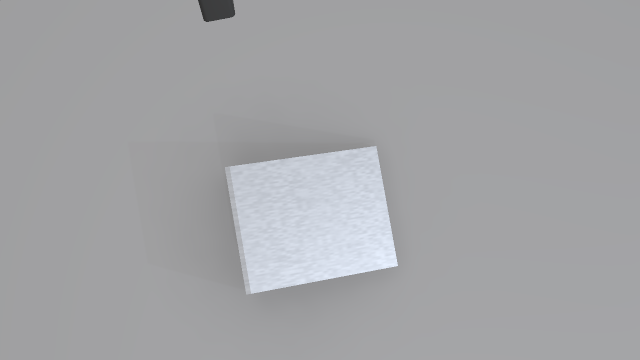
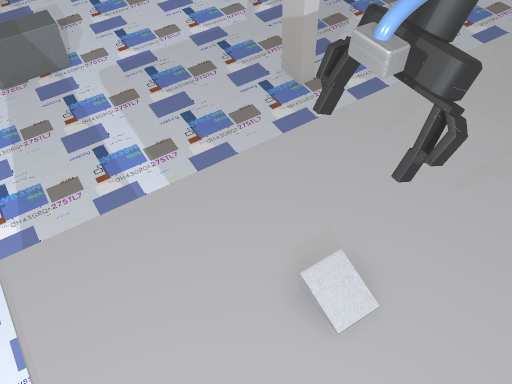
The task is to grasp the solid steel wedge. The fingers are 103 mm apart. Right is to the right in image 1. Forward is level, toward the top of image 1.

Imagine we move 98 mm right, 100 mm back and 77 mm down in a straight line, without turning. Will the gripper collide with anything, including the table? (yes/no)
no
